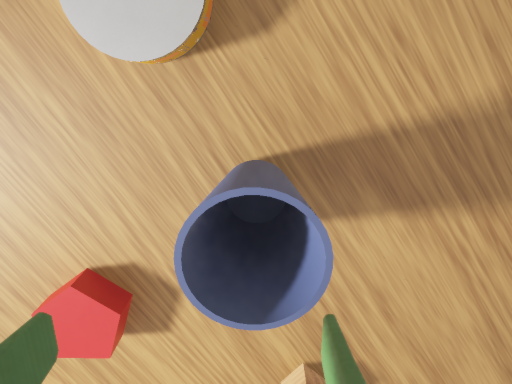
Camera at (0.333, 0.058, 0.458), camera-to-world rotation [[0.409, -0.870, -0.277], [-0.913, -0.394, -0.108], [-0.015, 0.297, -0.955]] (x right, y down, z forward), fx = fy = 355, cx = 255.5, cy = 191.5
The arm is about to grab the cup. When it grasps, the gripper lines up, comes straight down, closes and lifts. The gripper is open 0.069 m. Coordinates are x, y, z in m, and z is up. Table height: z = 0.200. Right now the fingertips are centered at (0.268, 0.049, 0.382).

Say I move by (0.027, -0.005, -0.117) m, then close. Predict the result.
It slips out as the fingers close.

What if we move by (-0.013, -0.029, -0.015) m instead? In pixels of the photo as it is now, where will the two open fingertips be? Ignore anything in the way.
(160, 365) and (378, 367)

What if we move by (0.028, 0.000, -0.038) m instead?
(138, 195) and (342, 195)
